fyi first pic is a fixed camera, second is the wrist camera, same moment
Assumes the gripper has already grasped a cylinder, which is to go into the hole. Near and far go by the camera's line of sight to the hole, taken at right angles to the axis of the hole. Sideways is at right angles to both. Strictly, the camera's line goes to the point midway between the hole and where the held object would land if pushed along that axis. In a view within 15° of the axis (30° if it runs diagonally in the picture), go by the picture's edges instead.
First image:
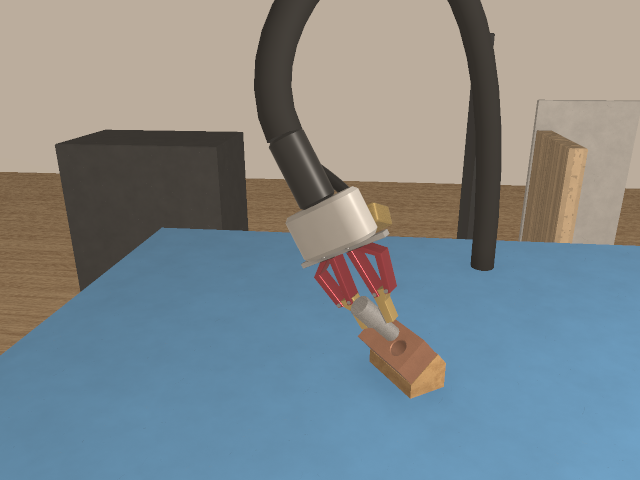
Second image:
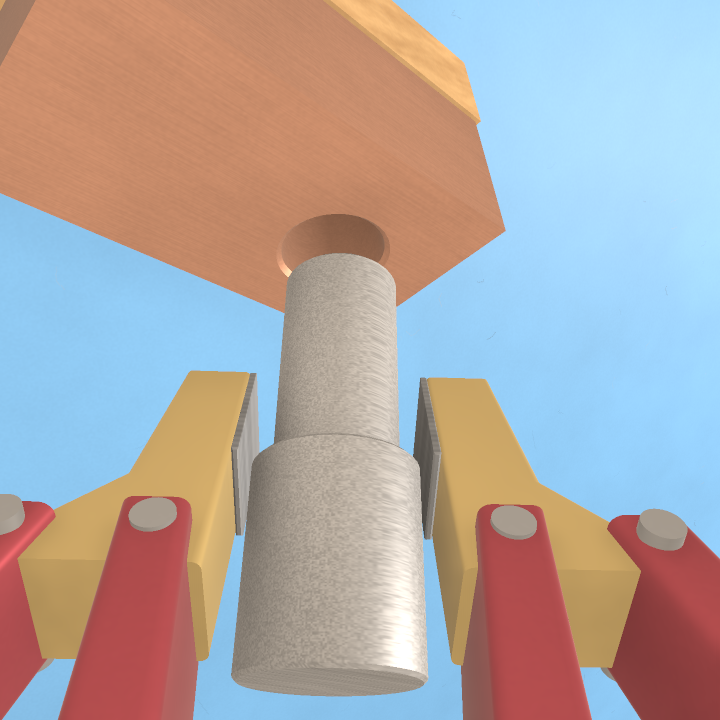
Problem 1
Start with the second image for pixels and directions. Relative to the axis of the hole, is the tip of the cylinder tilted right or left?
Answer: Right
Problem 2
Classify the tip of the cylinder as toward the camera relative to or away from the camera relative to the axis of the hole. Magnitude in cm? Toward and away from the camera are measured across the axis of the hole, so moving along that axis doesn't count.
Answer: 0.8 cm toward
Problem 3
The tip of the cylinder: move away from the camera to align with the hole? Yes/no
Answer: Yes
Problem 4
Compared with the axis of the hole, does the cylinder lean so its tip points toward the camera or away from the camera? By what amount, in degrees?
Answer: 1 degree away
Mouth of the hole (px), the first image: (398, 347)
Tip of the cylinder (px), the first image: (393, 334)
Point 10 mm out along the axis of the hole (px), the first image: (393, 342)
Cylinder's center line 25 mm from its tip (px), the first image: (379, 322)
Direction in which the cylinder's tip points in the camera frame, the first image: [0.65, 0.59, 0.47]
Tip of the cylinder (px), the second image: (341, 284)
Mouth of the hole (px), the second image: (333, 254)
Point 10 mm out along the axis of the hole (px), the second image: (338, 296)
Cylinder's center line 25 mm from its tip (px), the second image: (337, 415)
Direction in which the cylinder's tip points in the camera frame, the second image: [0.01, -0.84, 0.54]
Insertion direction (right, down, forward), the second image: [-0.10, -0.84, 0.53]
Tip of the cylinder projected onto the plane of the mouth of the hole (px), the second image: (334, 222)
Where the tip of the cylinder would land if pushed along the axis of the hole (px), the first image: (399, 340)
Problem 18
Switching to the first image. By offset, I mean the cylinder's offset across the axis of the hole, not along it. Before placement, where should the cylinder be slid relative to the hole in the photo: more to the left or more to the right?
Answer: It should be slid more to the left.
